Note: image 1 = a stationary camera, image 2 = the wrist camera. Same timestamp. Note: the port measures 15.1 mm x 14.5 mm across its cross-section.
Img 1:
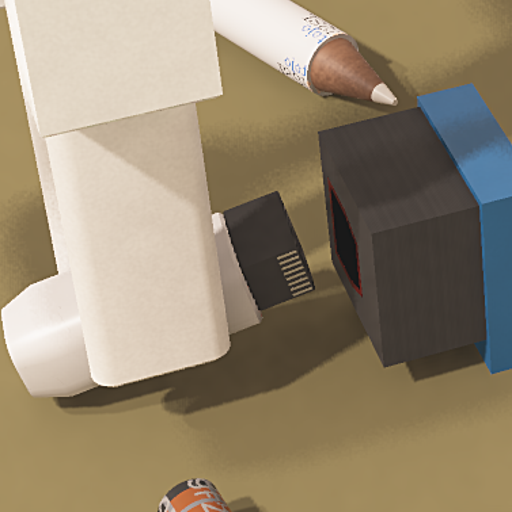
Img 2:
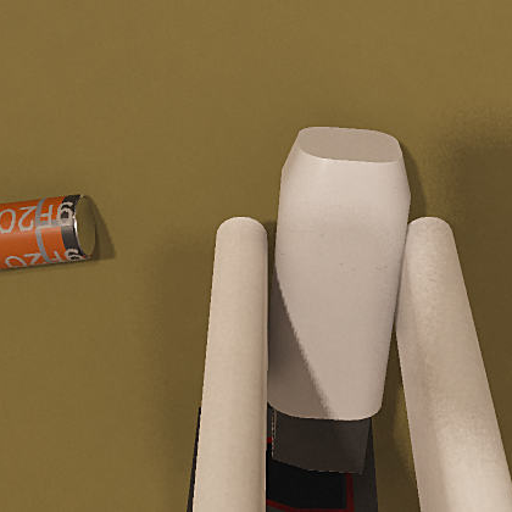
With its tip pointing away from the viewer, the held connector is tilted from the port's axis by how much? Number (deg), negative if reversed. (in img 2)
-13
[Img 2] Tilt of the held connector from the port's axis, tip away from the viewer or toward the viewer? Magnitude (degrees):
13° toward
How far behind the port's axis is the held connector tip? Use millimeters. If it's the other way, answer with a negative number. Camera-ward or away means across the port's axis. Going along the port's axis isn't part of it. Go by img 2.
-0.6
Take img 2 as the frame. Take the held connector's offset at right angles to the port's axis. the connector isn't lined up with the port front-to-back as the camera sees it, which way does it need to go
back, away from the camera
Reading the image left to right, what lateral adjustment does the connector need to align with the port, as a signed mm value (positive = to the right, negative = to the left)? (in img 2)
-2.1 mm
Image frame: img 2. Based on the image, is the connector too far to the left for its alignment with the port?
No
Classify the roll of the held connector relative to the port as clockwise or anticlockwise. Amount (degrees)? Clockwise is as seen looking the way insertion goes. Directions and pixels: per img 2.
1° anticlockwise
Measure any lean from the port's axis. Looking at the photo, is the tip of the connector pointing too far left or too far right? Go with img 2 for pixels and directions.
It's pointing too far left.
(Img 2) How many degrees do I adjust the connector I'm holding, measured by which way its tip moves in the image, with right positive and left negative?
4°
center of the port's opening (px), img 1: (345, 242)
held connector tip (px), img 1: (298, 244)
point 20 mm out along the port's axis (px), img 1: (235, 271)
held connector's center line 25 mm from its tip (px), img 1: (164, 296)
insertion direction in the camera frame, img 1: [0.94, -0.23, 0.25]
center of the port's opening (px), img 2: (302, 470)
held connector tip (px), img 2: (315, 442)
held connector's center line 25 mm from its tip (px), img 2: (330, 308)
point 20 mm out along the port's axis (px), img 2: (304, 386)
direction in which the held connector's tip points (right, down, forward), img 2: [-0.08, 0.92, 0.37]
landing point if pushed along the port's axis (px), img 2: (314, 474)
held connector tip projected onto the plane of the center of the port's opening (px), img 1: (341, 233)
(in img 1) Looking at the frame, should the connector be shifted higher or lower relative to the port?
Lower
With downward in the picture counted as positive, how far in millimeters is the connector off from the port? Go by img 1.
-1.8 mm
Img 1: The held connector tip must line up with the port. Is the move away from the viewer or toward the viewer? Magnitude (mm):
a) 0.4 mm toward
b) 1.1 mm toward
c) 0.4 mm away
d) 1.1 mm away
b
